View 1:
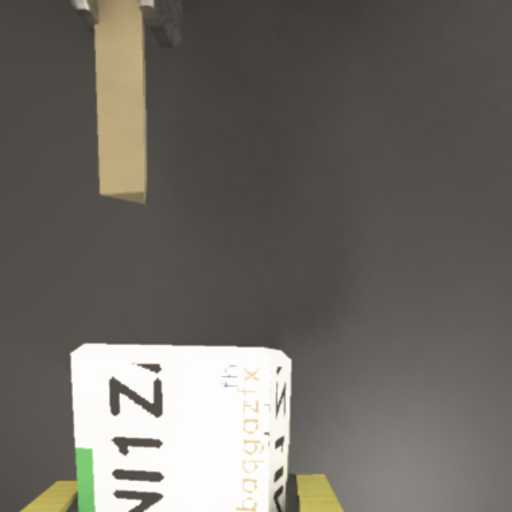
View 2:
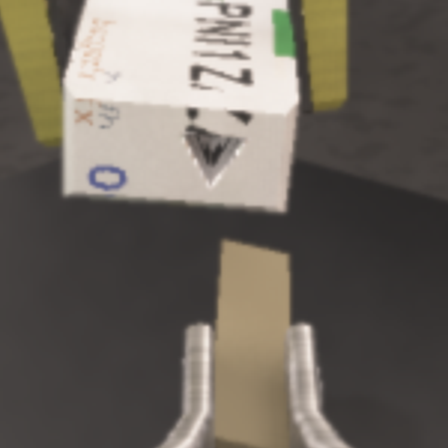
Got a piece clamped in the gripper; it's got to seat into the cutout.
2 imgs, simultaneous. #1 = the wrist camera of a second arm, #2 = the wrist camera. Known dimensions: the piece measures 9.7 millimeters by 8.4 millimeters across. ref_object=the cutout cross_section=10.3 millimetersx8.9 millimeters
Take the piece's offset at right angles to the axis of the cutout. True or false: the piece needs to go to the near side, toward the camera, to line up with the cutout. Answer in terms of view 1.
True
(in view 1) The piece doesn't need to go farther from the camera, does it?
No, it doesn't.
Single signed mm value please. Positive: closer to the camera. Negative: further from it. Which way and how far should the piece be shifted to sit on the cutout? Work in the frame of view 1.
5.3
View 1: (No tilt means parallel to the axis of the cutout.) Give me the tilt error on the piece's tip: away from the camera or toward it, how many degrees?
Away from the camera, 2°
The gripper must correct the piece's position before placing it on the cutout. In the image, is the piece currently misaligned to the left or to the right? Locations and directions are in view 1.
To the left
